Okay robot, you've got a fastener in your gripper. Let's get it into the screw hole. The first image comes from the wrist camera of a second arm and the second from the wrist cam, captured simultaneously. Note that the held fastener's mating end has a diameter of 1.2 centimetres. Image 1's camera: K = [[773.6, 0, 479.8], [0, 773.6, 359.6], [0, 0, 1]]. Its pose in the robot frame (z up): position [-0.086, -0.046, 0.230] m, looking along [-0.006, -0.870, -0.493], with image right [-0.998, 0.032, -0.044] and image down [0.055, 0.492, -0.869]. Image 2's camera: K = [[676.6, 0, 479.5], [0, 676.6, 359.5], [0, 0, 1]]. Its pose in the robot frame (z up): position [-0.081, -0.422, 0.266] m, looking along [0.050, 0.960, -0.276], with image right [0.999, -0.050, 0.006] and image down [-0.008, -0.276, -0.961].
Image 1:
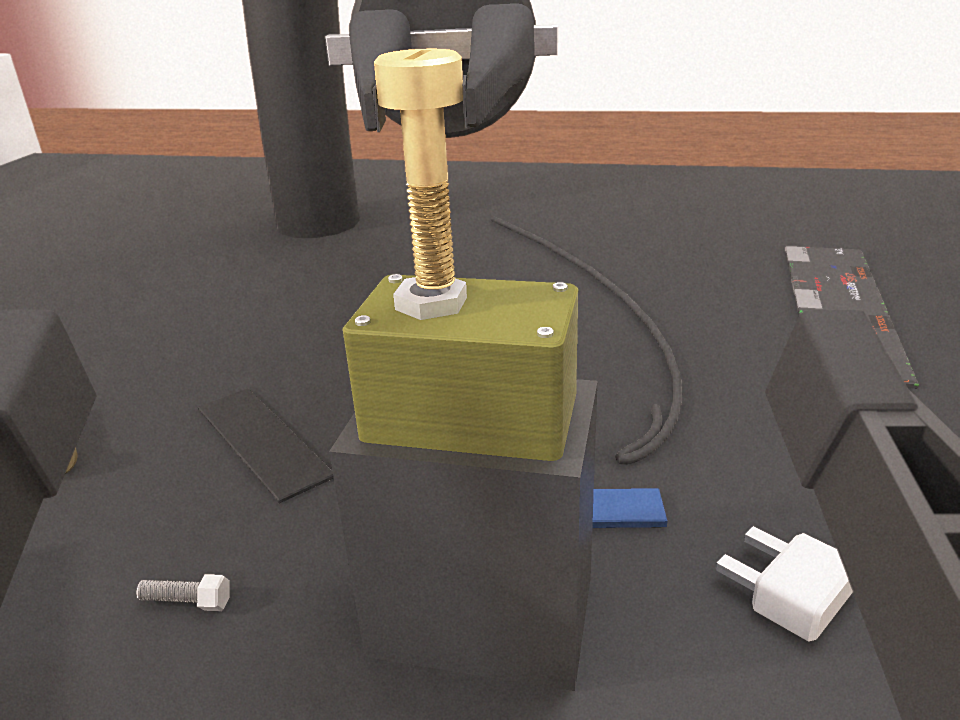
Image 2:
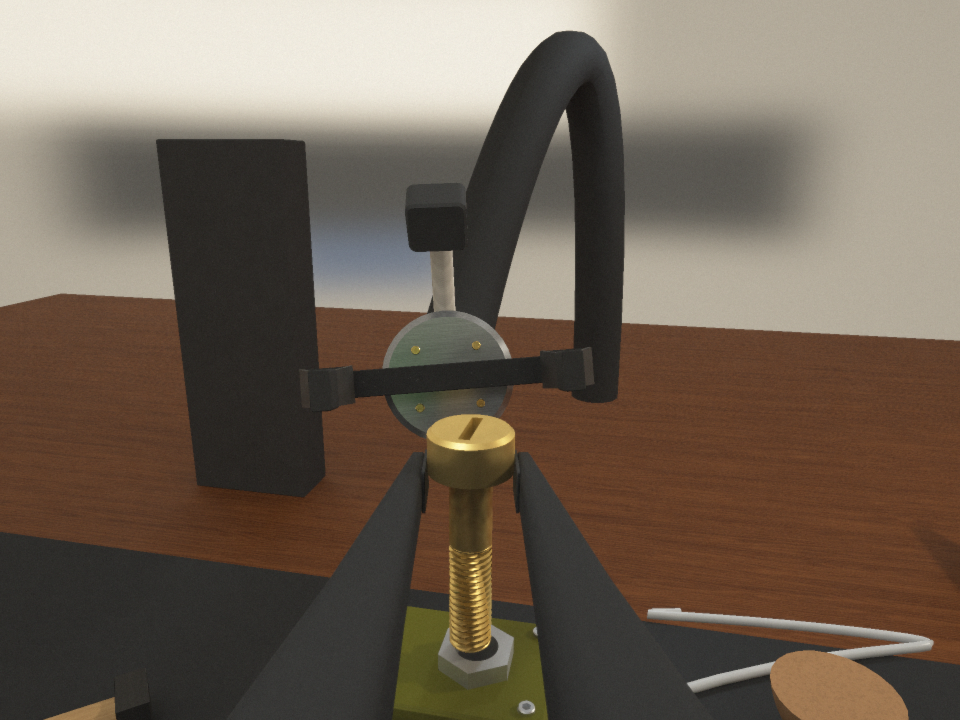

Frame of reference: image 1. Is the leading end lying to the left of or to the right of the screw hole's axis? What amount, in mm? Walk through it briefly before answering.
Leading end at (435, 282), screw hole at (430, 288)
Gap along the axis ≈ 2.0 mm
Pushed straight in, it lands at (436, 288)
Its miss has a component of 5.9 px to the right
Scale that way ≈ 3.32 px/mm
Offset = 5.9 / 3.32 = 1.8 mm
Answer: right, 1.8 mm
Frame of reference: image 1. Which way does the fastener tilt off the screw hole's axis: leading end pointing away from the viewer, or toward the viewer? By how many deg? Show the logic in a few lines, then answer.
If it were straight, the fastener would be seen about 66° from end-on
It's seen about 66° from end-on
Its back end leans 66 - 66 = 0°
Answer: 0°
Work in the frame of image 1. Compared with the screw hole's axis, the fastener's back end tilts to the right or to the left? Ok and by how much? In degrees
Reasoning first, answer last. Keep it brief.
Leading end at (435, 282)
50 mm back along its center line: (421, 110)
If it were straight, that would be at (421, 110)
The difference has a component of 0.0 px to the left
At about 3.73 px/mm, that's 0.0 / 3.73 = 0.0 mm
Its back end leans asin(0.0 / 50) = 0° that way
Answer: 0°
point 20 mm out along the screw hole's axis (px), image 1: (424, 224)
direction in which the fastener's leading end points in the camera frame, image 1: [0.04, 0.87, 0.49]
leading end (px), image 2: (470, 639)
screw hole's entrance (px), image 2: (476, 645)
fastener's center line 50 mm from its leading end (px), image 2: (470, 478)
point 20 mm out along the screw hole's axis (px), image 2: (476, 584)
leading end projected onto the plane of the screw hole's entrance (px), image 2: (470, 645)
